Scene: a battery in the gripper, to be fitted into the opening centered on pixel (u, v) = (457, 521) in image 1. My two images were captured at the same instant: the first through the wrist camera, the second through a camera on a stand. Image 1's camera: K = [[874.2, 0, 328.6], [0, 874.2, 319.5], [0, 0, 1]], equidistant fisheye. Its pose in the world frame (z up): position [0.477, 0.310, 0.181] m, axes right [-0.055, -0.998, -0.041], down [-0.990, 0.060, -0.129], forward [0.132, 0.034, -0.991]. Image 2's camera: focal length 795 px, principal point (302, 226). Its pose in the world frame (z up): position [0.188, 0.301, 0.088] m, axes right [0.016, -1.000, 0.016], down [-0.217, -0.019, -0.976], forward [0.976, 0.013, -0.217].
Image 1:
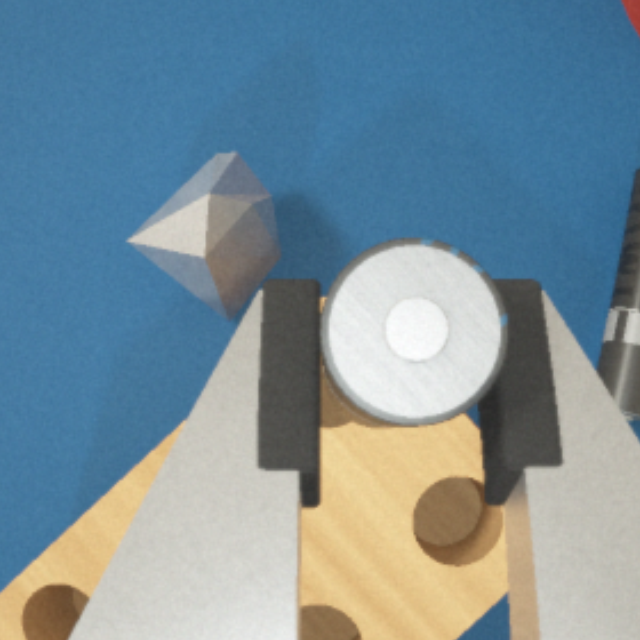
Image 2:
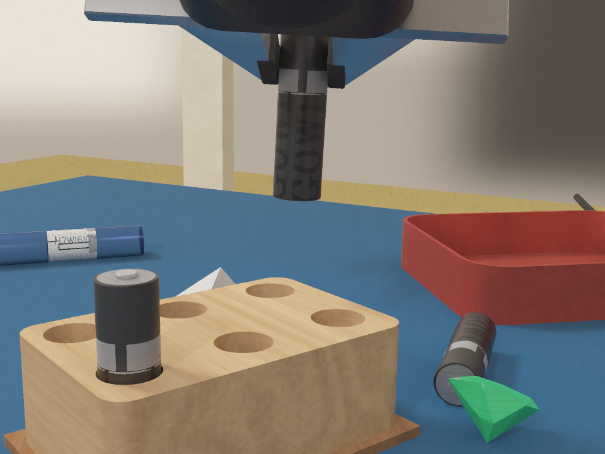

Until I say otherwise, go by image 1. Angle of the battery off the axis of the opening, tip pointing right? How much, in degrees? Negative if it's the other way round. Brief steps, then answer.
Tip at (377, 374)
50 mm back along its center line: (402, 345)
If it were straight, that would be at (384, 344)
The difference has a component of 18.4 px right
At about 8.92 px/mm, that's 18.4 / 8.92 = 2.1 mm
Its back end leans asin(2.1 / 50) = 2° that way, so its tip points left
Answer: -2

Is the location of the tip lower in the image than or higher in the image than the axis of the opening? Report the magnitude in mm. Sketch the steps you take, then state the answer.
Tip at (377, 374), opening at (457, 521)
Gap along the axis ≈ 37.7 mm
Pushed straight in, it lands at (375, 386)
Its miss has a component of 136.2 px toward the top of the picture
Scale that way ≈ 4.72 px/mm
Offset = 136.2 / 4.72 = 28.9 mm
Answer: higher, 28.9 mm

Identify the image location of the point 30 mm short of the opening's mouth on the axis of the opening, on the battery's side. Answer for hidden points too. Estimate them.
(475, 538)

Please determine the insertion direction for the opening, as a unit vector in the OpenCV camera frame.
[0.04, 0.13, 0.99]

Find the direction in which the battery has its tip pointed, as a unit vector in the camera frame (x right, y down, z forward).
[0.00, 0.13, 0.99]

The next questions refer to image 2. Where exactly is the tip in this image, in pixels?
(296, 197)

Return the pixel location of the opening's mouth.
(337, 317)

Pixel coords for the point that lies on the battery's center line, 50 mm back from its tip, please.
(304, 63)

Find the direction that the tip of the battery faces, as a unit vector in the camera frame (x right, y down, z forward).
[-0.06, 0.97, 0.22]

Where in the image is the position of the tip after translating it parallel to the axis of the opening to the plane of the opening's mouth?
(295, 292)
